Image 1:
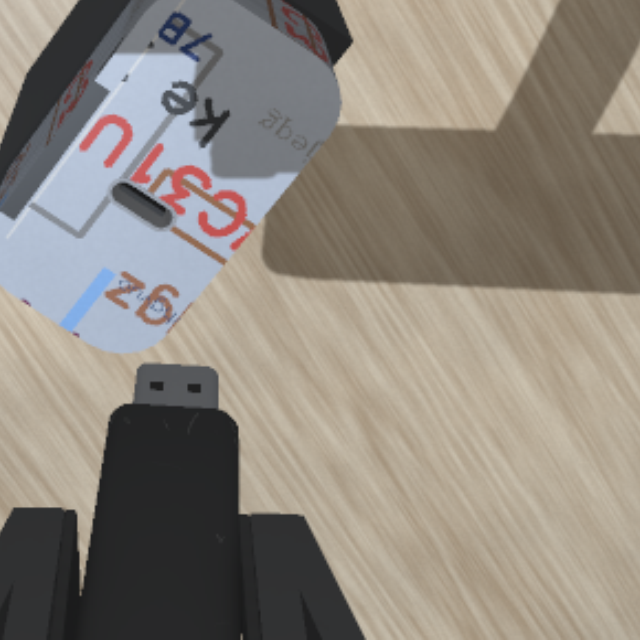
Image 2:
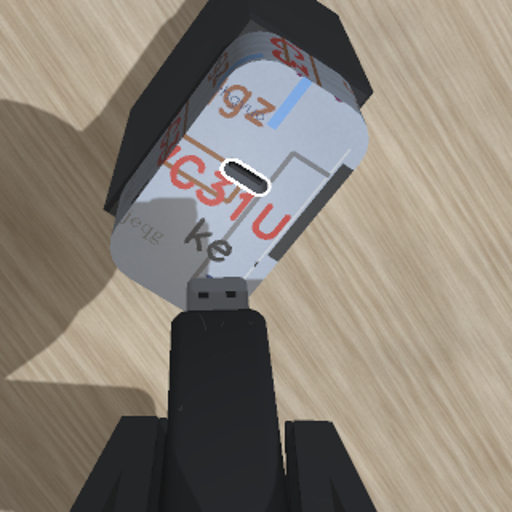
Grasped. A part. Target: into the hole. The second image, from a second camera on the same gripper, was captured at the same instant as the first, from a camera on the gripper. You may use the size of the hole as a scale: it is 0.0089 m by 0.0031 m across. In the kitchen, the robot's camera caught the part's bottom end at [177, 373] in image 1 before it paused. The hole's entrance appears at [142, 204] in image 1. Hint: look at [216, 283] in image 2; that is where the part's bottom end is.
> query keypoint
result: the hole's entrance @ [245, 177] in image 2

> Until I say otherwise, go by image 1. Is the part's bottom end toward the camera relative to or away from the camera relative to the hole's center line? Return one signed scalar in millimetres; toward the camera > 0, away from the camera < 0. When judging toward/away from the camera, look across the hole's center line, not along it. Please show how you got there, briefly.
Image 1: leading end at [177, 373], hole at [142, 204]
Image 2: leading end at [216, 283], hole at [245, 177]
Let g be the gap along the axis, d the offset away from image 1's camera, and s the offset to the right in image 1
s ≈ 4.9 mm
In image 1 it looks 15.5 mm out along the axis: 0.55 g + 0.84 d - 0.03 s = 15.5
In image 2 it looks 13.6 mm out along the axis: 0.55 g - 0.83 d - 0.08 s = 13.6
Solving: g = 26.9 mm, d = 1.0 mm
Answer: -1.0
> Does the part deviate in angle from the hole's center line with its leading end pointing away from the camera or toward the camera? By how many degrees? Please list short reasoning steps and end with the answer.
If it were straight, the part would be seen about 41° from end-on
It's seen about 40° from end-on
Its back end leans 41 - 40 = 1° toward the camera, so its leading end points away from the camera
Answer: 1° away
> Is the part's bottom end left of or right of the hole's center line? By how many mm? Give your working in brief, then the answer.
Leading end at [177, 373], hole at [142, 204]
Gap along the axis ≈ 27.1 mm
Pushed straight in, it lands at [179, 214]
Its miss has a component of 38.1 px right
Scale that way ≈ 7.75 px/mm
Offset = 38.1 / 7.75 = 4.9 mm
Answer: 4.9 mm right
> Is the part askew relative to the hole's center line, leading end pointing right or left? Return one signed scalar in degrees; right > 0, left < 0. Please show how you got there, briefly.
Leading end at [177, 373]
20 mm back along its center line: [164, 555]
If it were straight, that would be at [174, 562]
The difference has a component of 10.8 px left
At about 12.49 px/mm, that's 10.8 / 12.49 = 0.9 mm
Its back end leans asin(0.9 / 20) = 3° that way, so its leading end points right
Answer: 3
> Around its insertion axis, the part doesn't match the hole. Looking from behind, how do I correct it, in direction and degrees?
Clockwise by 36°
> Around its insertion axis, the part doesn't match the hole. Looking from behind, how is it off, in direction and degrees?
Counter-clockwise by 36°
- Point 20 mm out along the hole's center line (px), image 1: [133, 312]
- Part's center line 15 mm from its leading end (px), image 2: [220, 381]
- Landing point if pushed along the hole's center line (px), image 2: [218, 171]
